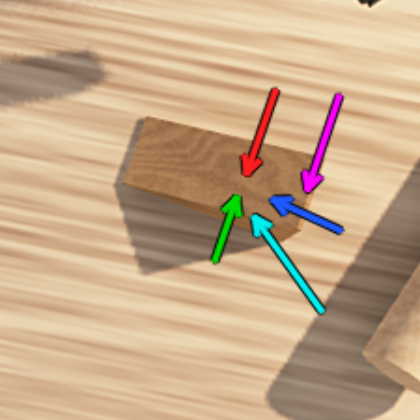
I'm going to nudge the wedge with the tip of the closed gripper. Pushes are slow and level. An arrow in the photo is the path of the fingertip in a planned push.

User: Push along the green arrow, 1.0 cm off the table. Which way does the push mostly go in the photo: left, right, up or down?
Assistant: up

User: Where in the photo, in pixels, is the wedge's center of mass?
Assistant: (242, 182)

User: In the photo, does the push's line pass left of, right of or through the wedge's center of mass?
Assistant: Through it

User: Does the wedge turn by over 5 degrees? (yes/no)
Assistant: no
